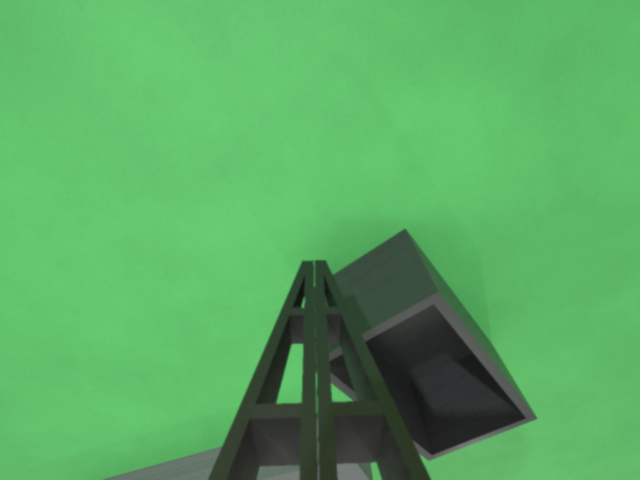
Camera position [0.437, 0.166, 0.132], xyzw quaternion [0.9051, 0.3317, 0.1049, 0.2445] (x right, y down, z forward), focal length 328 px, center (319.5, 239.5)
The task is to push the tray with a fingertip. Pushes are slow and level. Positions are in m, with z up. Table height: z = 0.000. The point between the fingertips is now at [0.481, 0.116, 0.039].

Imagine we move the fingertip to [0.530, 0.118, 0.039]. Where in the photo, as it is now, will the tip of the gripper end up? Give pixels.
[411, 327]

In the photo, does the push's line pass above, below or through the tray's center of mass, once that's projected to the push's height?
Above it

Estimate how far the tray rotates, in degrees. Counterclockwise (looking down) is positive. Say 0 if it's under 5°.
-8

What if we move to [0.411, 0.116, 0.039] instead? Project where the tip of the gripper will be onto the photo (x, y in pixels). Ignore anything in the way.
[115, 131]

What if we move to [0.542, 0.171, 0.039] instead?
[549, 258]
